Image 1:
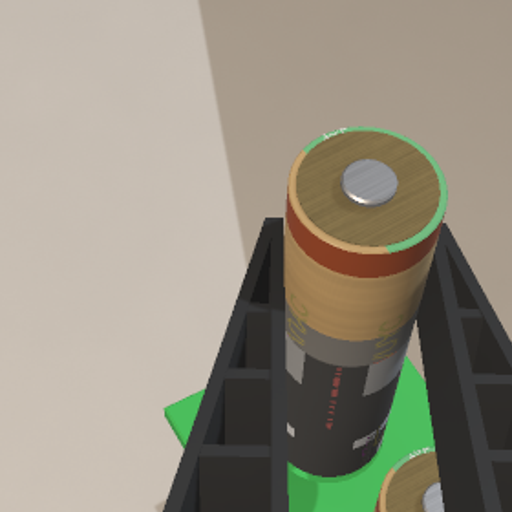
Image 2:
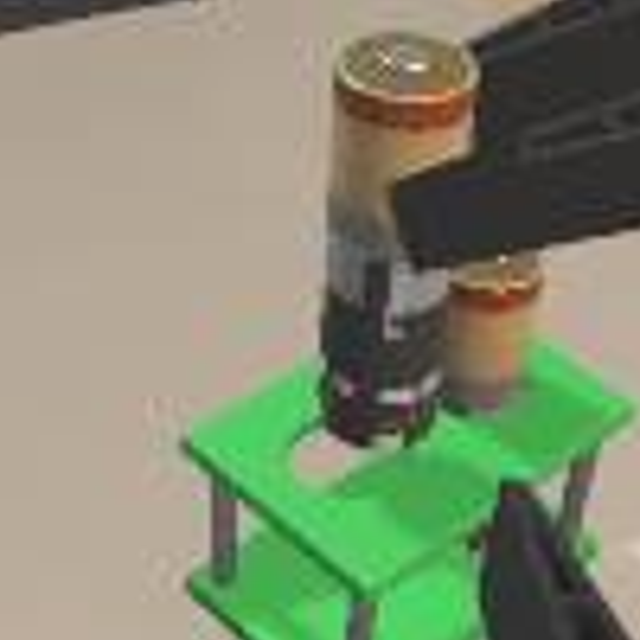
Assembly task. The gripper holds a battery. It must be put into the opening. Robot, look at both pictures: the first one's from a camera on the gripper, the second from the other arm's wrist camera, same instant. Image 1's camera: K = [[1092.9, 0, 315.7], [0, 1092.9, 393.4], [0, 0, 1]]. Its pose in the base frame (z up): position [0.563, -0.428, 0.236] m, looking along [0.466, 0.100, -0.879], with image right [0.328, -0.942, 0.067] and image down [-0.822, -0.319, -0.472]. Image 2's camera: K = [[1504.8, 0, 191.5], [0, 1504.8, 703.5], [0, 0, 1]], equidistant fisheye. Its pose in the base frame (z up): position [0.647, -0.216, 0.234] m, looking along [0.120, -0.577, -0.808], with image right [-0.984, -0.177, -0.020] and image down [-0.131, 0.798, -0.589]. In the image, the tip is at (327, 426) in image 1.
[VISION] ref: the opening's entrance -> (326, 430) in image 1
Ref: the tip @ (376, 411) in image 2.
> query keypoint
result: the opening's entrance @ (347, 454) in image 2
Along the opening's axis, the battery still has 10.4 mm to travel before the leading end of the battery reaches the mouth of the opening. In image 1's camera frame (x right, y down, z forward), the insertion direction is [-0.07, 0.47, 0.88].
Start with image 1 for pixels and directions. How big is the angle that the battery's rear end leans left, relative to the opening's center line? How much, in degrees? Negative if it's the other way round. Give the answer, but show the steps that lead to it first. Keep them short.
Tip at (327, 426)
50 mm back along its center line: (353, 273)
If it were straight, that would be at (353, 273)
The difference has a component of 0.0 px left
At about 6.85 px/mm, that's 0.0 / 6.85 = 0.0 mm
Its rear end leans asin(0.0 / 50) = 0° that way
=> 0
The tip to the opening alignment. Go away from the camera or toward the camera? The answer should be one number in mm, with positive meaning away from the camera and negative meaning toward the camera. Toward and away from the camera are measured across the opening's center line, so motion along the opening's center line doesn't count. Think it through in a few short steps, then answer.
Image 1: tip at (327, 426), opening at (326, 430)
Image 2: tip at (376, 411), opening at (347, 454)
Let g be the gap along the axis, d the offset away from image 1's camera, and s the offset to the right in image 1
s ≈ 0.1 mm
In image 1 it looks 0.7 mm out along the axis: 0.45 g + 0.89 d = 0.7
In image 2 it looks 7.9 mm out along the axis: 0.72 g - 0.09 d + 0.69 s = 7.9
Solving: g = 10.3 mm, d = -4.4 mm
=> +4.4
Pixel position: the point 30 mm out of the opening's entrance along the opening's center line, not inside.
(339, 353)
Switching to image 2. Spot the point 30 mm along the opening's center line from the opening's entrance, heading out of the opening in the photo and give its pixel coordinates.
(357, 326)
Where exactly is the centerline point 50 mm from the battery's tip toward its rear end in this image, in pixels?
(397, 174)
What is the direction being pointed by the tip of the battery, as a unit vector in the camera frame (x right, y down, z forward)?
[0.02, 0.59, 0.81]
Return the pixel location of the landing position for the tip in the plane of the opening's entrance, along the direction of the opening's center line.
(372, 453)
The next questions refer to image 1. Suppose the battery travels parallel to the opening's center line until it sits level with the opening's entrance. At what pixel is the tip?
(323, 450)
